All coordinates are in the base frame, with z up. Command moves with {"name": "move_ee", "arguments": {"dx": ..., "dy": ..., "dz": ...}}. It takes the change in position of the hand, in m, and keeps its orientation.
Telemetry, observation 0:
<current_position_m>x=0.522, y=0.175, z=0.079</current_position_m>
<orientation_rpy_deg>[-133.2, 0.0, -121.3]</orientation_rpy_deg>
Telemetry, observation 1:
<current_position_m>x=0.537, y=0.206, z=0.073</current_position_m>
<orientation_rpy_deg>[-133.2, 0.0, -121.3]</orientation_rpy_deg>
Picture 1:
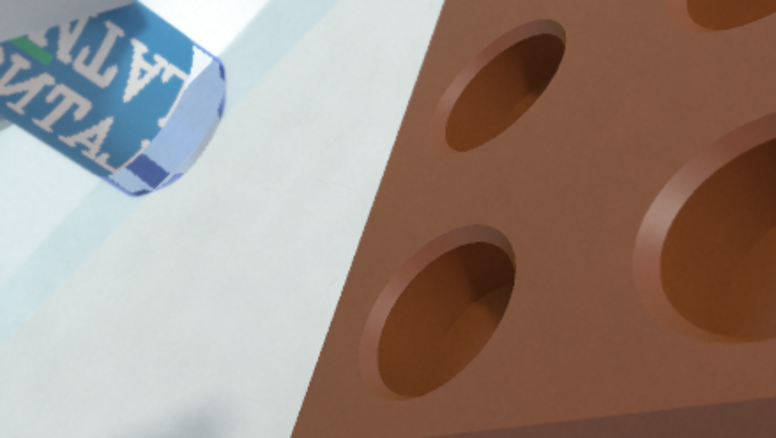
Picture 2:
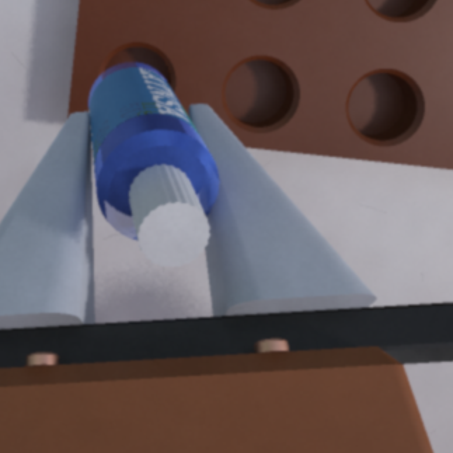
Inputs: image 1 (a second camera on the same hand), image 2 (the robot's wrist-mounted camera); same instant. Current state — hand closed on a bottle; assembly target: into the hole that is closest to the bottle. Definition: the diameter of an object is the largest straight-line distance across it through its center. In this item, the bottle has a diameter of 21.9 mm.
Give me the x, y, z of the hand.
x=0.537, y=0.206, z=0.073
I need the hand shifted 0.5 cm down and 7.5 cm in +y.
{"name": "move_ee", "arguments": {"dx": 0.000, "dy": 0.075, "dz": -0.005}}
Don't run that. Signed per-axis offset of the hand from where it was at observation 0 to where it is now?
x=0.015, y=0.031, z=-0.006
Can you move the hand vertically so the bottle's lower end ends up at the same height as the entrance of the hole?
{"name": "move_ee", "arguments": {"dx": 0.000, "dy": 0.000, "dz": -0.041}}
